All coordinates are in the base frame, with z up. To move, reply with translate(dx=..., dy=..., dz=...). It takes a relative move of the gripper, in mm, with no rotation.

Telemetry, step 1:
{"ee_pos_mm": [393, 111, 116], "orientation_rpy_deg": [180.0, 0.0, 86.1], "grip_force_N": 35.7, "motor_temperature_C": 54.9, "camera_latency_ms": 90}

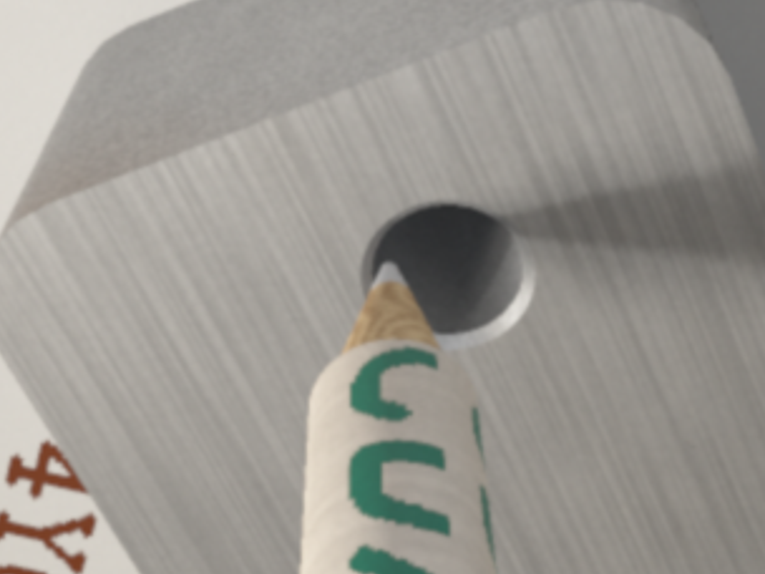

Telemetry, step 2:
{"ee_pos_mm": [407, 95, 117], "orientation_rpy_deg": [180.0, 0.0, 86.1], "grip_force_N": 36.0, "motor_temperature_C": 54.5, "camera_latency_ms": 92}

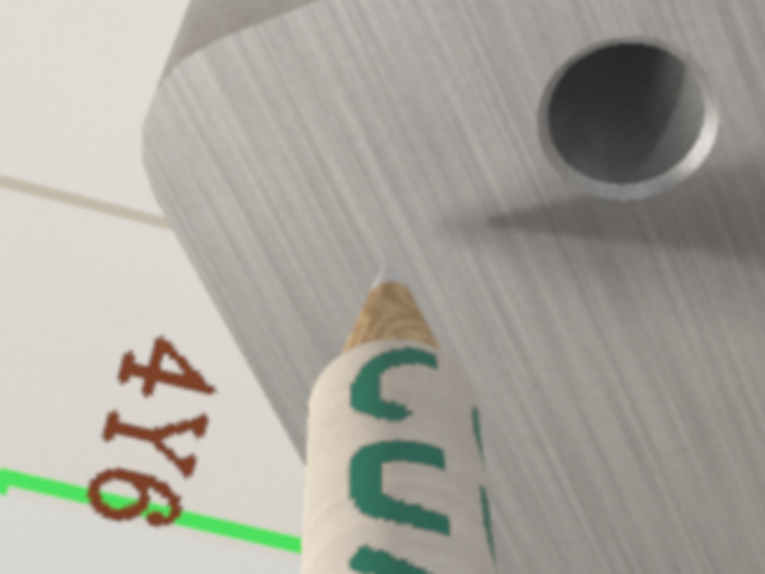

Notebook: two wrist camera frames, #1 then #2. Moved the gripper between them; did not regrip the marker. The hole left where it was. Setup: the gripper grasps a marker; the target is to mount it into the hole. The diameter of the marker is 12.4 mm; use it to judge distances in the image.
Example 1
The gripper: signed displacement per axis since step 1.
[14, -16, 1]
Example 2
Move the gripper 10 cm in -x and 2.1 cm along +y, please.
translate(dx=-100, dy=21, dz=0)
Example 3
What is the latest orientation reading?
[180.0, 0.0, 86.1]
